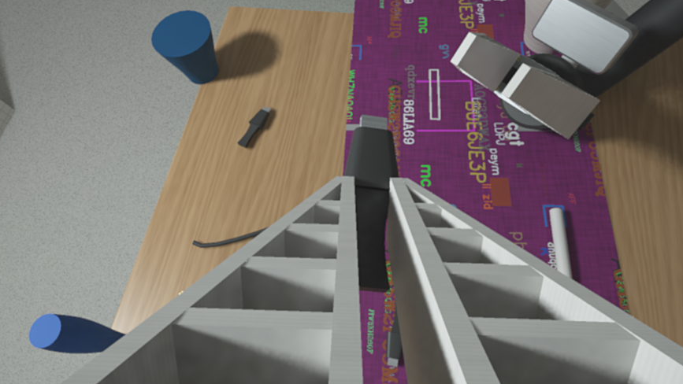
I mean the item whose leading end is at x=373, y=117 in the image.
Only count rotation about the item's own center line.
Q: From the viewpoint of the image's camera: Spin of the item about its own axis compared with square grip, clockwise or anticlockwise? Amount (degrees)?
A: Clockwise, 9 degrees

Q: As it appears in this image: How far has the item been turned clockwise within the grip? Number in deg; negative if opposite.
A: 9
